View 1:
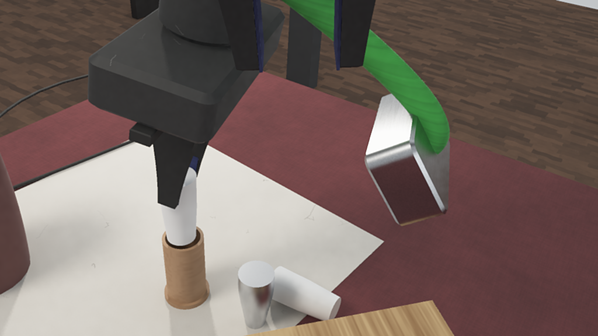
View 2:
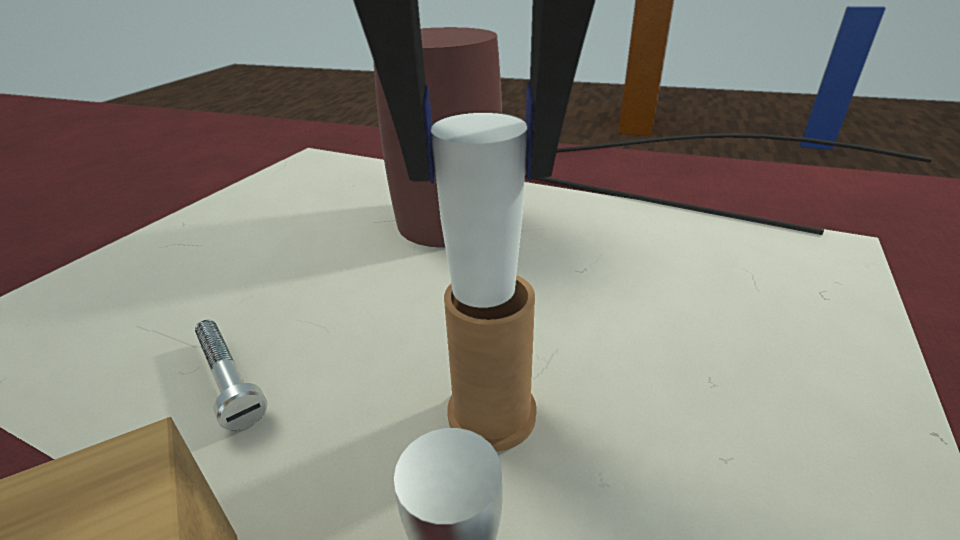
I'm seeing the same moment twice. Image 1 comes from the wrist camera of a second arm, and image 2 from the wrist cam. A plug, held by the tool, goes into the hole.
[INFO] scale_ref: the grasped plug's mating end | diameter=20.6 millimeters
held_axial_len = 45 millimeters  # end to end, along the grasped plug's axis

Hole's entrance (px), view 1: (182, 237)
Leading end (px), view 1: (181, 235)
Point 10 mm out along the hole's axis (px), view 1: (182, 224)
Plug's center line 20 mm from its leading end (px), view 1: (179, 210)
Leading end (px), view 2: (483, 288)
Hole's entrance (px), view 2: (489, 295)
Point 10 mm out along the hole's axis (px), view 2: (488, 265)
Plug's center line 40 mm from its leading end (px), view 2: (479, 148)
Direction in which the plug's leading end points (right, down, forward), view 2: [0.03, 0.83, 0.55]
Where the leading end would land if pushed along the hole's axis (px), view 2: (483, 294)
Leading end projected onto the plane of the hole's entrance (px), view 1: (181, 238)
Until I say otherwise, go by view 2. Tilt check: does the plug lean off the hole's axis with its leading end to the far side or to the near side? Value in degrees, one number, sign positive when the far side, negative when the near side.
0
